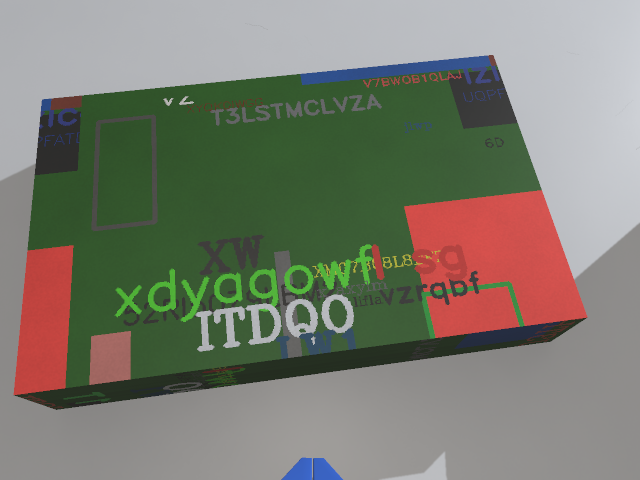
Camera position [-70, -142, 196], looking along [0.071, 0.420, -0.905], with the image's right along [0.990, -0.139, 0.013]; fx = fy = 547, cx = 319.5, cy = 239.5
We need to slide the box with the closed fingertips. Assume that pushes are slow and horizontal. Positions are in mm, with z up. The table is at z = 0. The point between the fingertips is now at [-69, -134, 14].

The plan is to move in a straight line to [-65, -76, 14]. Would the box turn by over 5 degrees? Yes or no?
No
